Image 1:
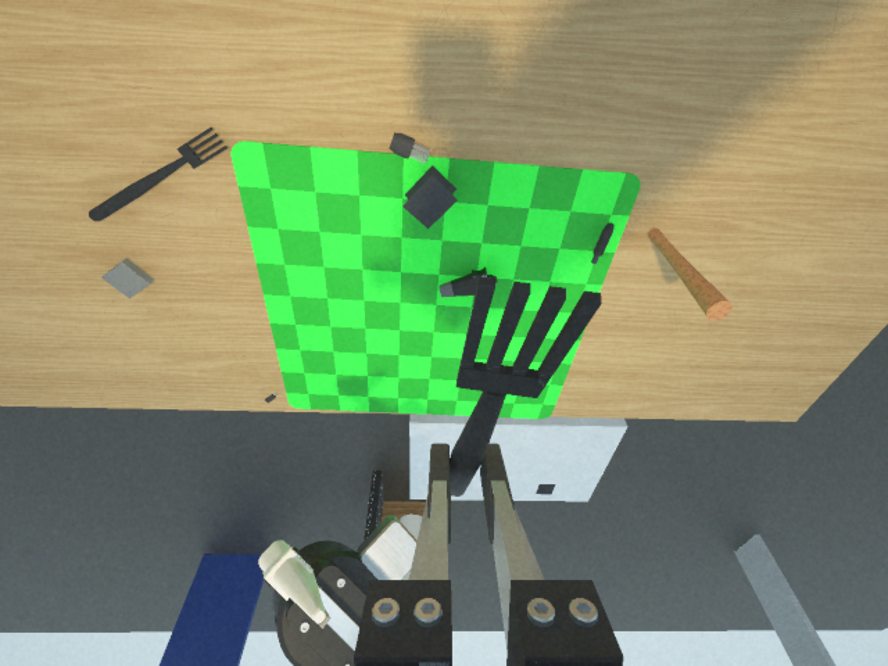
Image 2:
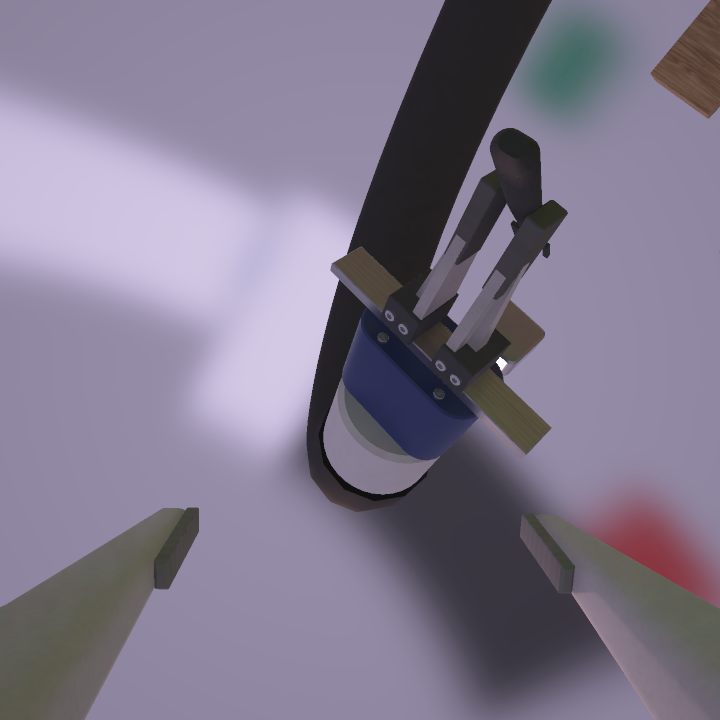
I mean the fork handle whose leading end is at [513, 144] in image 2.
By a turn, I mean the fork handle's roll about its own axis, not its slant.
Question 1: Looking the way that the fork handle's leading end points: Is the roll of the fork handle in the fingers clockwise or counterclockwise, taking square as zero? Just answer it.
clockwise
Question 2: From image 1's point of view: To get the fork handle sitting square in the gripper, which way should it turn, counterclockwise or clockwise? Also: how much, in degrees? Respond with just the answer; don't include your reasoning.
counterclockwise, 7 degrees
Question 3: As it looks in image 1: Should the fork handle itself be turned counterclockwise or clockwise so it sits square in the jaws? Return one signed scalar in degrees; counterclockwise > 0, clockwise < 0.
7
